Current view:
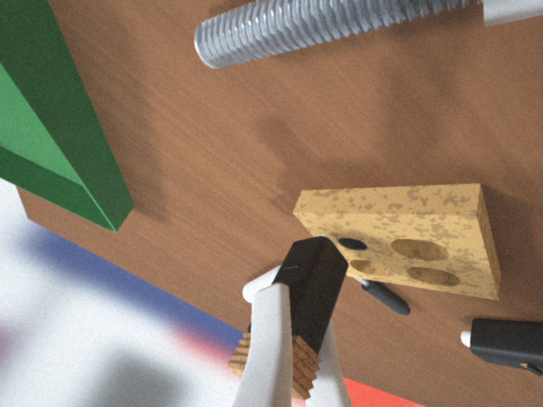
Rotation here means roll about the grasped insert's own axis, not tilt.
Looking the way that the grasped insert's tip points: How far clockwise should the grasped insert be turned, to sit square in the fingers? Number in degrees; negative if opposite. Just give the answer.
7.1
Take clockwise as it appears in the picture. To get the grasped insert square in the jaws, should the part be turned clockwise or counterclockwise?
Clockwise
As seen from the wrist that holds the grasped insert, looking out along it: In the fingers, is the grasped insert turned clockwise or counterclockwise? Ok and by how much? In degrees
Counterclockwise, 7.1°
